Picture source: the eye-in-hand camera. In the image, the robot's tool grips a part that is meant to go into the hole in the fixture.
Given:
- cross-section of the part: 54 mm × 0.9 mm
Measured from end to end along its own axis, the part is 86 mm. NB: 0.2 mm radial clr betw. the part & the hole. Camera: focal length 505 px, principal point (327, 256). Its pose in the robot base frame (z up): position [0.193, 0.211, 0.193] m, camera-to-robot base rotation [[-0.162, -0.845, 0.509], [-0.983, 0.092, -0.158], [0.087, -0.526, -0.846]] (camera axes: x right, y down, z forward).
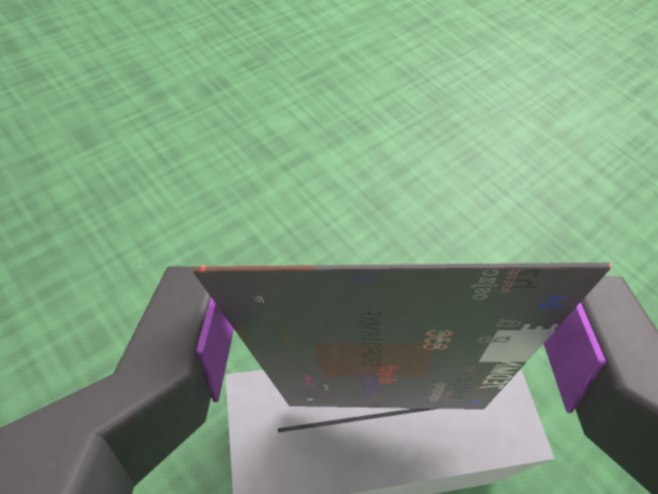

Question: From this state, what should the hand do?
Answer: Tilt the part's rear end 10° right and 4° up in the image, pivoting on its tip. Turn it 11° counterclockwise, as seen from its rear end. Shift the part 2.7 mm left and 1.2 mm down in the image. Then slide it straight in.
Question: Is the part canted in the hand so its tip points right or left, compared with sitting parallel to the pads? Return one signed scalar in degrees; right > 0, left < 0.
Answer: 4
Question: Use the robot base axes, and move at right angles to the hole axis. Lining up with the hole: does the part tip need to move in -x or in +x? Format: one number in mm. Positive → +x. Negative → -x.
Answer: -0.7
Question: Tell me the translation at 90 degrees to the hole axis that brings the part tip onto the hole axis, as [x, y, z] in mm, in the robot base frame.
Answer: [-0.7, 2.9, 0.0]
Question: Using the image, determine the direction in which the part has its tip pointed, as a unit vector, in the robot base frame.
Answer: [0.03, -0.18, -0.98]
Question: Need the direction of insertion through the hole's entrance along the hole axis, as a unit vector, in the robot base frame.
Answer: [0.00, 0.00, -1.00]
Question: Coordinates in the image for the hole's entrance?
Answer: (371, 416)
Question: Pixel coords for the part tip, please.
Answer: (384, 406)
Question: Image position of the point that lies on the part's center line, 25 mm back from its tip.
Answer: (386, 384)
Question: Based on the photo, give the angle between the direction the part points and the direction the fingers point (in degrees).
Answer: 72
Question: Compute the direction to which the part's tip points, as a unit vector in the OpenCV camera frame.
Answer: [0.09, 0.47, 0.88]
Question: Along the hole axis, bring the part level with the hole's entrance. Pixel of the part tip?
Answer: (380, 412)
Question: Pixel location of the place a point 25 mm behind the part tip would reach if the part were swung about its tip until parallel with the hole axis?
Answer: (404, 377)
